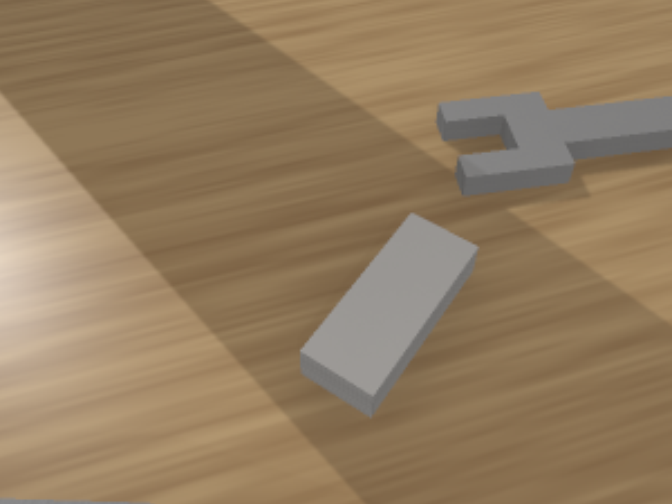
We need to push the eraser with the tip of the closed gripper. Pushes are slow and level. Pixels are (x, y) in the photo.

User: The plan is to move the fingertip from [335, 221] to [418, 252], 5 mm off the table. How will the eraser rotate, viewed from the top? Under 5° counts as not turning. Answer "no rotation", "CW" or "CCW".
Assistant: CW
